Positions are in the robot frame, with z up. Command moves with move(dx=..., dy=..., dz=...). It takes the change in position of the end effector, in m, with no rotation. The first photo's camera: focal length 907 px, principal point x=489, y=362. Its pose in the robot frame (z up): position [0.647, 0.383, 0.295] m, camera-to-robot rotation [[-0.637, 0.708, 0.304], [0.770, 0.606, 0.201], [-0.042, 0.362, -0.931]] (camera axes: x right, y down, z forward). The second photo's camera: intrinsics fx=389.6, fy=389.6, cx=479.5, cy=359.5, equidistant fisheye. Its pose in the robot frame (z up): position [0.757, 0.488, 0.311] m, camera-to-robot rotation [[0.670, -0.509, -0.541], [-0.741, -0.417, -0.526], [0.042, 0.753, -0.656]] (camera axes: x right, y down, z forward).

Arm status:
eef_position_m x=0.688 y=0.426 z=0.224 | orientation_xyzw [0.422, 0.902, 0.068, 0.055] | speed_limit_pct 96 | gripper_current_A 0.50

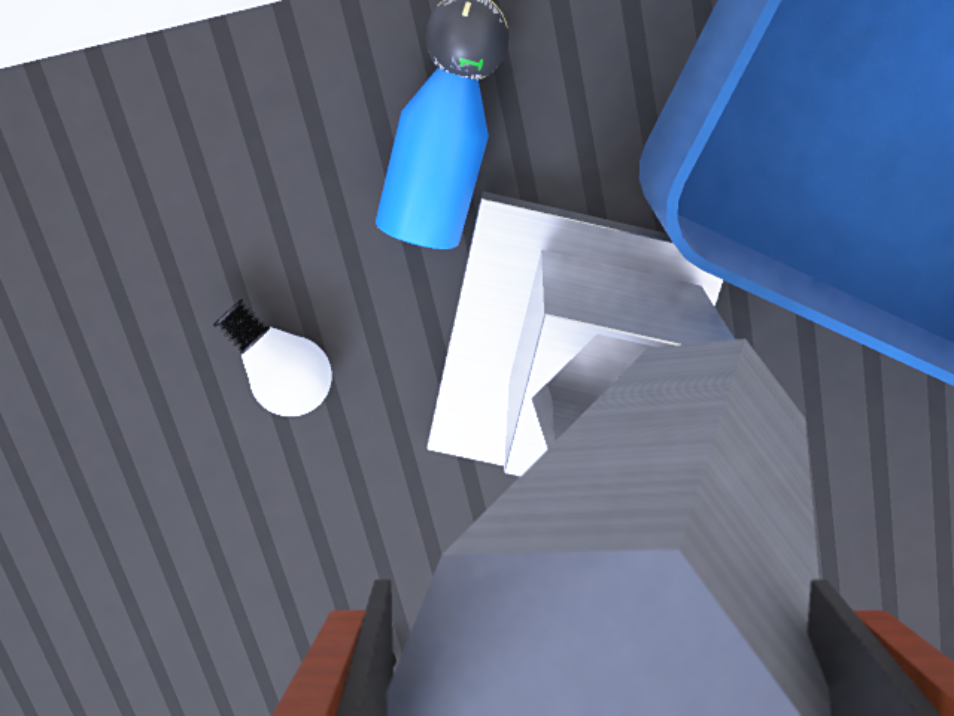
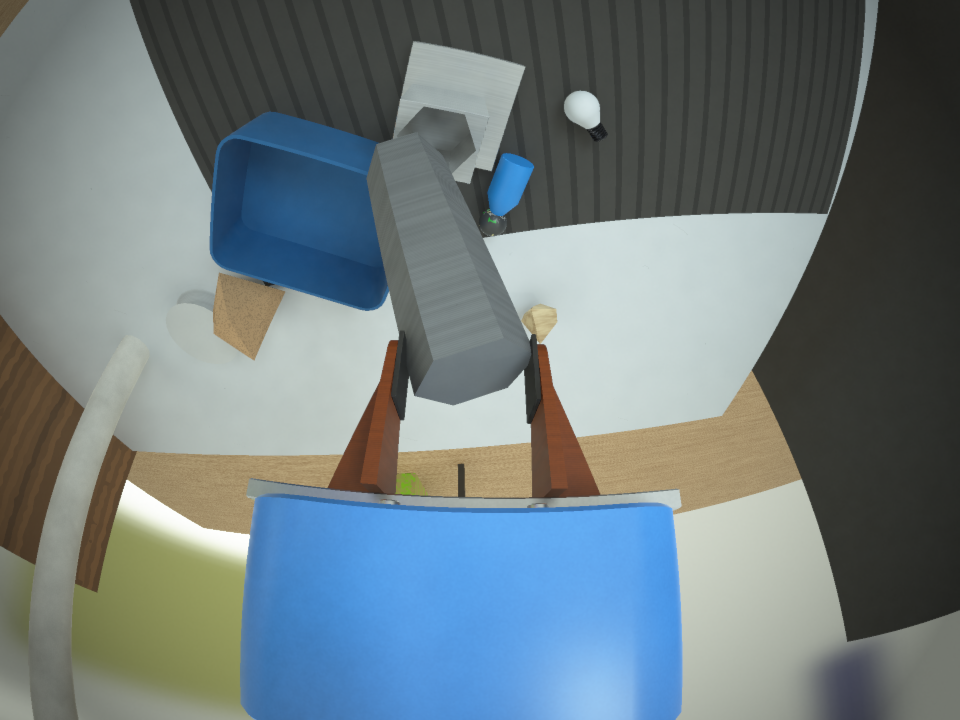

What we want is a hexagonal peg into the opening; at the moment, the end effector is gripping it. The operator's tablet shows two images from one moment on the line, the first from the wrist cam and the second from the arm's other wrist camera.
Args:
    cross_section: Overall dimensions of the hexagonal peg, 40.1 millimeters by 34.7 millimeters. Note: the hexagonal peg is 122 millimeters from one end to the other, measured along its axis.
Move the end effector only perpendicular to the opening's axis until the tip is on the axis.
move(dx=0.015, dy=-0.007, dz=0.000)
